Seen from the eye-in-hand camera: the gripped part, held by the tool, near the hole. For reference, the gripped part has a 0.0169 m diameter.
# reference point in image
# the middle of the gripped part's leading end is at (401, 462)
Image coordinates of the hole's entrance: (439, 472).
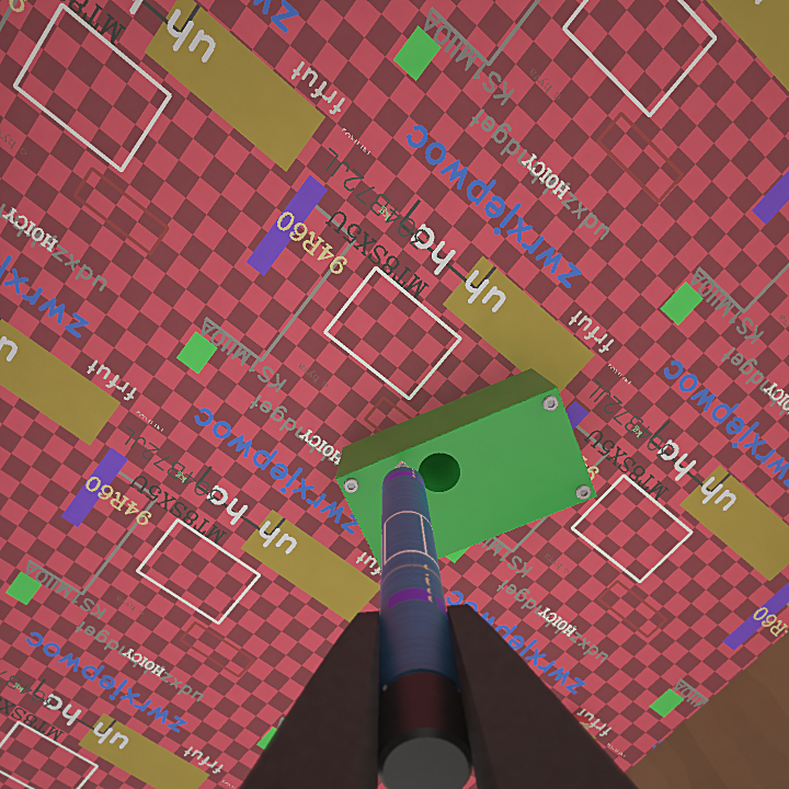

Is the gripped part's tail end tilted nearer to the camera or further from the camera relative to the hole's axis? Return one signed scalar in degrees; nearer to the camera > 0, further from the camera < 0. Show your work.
Leading end at (401, 462)
50 mm back along its center line: (405, 514)
If it were straight, that would be at (405, 514)
The difference has a component of 0.0 px further from the camera
At about 2.58 px/mm, that's 0.0 / 2.58 = 0.0 mm
Its tail end leans asin(0.0 / 50) = 0° that way
=> 0
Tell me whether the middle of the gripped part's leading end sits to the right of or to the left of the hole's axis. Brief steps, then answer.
Leading end at (401, 462), hole at (439, 472)
Gap along the axis ≈ 2.3 mm
Pushed straight in, it lands at (401, 460)
Its miss has a component of 35.5 px to the left
Scale that way ≈ 2.21 px/mm
Offset = 35.5 / 2.21 = 16.1 mm
=> left
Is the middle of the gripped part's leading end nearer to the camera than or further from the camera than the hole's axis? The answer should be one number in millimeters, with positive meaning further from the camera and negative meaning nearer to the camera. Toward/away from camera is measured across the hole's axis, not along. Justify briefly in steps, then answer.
Leading end at (401, 462), hole at (439, 472)
Gap along the axis ≈ 2.3 mm
Pushed straight in, it lands at (401, 460)
Its miss has a component of 18.0 px nearer to the camera
Scale that way ≈ 2.07 px/mm
Offset = 18.0 / 2.07 = 8.7 mm
=> -8.7
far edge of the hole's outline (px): (442, 491)
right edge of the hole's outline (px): (460, 469)
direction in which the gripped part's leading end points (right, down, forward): [-0.02, -0.25, 0.97]
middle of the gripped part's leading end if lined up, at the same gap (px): (439, 474)
